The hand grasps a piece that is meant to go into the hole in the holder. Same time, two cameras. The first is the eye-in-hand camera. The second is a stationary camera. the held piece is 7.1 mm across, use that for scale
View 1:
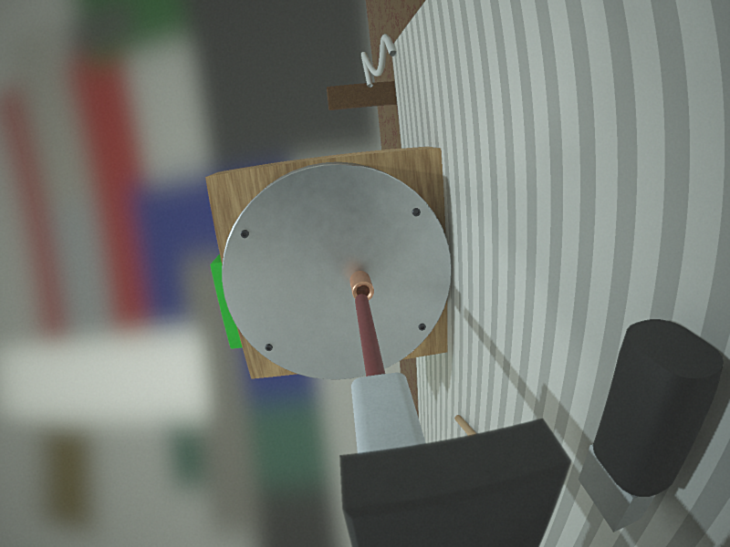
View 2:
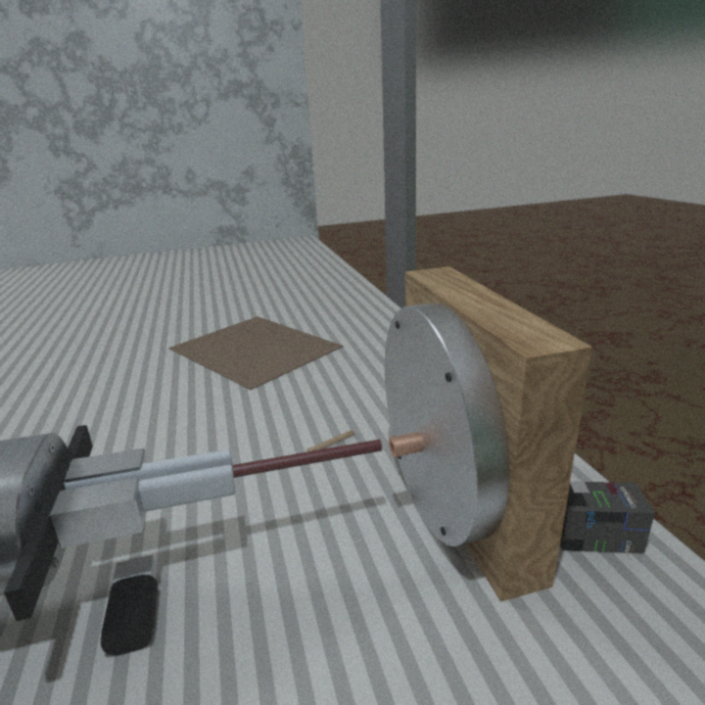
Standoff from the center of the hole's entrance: 6 mm

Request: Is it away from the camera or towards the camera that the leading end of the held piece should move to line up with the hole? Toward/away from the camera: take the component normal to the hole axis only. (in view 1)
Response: Towards

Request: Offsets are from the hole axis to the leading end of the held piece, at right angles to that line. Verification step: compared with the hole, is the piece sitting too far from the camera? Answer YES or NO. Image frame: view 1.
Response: YES
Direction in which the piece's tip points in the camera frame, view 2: [0.97, -0.13, 0.23]
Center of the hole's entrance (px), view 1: (363, 292)
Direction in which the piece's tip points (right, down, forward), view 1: [-0.08, -0.33, 0.94]
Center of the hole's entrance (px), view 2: (391, 447)
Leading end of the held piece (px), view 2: (380, 445)
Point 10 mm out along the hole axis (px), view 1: (365, 299)
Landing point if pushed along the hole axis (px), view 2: (390, 443)

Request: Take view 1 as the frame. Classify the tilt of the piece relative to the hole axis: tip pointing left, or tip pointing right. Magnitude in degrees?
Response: Right, 1 degree

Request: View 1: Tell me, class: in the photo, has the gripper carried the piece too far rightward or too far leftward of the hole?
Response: It has carried it too far leftward.

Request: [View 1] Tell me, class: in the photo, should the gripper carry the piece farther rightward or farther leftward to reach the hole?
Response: It should carry it farther rightward.
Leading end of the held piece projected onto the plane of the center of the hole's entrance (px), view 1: (360, 295)
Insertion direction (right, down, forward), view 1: [-0.11, -0.34, 0.93]
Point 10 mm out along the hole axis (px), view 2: (374, 450)
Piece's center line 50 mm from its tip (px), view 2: (293, 460)
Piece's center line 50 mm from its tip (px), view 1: (370, 349)
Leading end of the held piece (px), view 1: (361, 300)

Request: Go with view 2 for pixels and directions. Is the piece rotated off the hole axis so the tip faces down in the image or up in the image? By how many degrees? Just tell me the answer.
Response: Down, 1 degree

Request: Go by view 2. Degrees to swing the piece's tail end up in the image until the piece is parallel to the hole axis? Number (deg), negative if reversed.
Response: -1
